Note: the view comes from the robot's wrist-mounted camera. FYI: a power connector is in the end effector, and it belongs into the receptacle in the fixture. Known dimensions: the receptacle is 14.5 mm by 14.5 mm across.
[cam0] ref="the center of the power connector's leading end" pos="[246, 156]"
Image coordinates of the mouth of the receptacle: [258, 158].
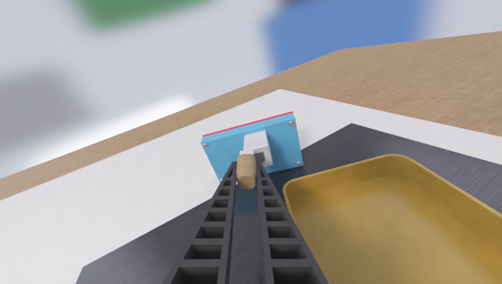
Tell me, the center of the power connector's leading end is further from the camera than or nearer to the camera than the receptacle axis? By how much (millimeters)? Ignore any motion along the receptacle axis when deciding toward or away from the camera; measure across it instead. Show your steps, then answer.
Leading end at [246, 156], receptacle at [258, 158]
Gap along the axis ≈ 6.4 mm
Pushed straight in, it lands at [246, 152]
Its miss has a component of 5.7 px nearer to the camera
Scale that way ≈ 0.75 px/mm
Offset = 5.7 / 0.75 = 7.6 mm
Answer: Nearer, 7.6 mm
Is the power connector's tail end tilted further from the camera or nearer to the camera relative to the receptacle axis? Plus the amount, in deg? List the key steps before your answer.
Leading end at [246, 156]
30 mm back along its center line: [246, 174]
If it were straight, that would be at [246, 174]
The difference has a component of 0.2 px further from the camera
At about 0.85 px/mm, that's 0.2 / 0.85 = 0.2 mm
Its tail end leans asin(0.2 / 30) = 0° that way
Answer: 0°
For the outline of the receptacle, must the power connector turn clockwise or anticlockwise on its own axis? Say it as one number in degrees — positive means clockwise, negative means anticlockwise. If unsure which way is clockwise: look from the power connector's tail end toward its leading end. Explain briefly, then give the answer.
Across its leading end, its midline runs from [240, 156] to [253, 156]
Matched to the receptacle, that would run from [240, 157] to [252, 154]
So it's rolled about 16° clockwise
Answer: -16
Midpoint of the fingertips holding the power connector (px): [246, 163]
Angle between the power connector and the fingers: 0°
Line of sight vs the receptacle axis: 35°
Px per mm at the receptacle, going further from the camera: 0.7
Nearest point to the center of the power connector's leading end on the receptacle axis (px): [258, 161]
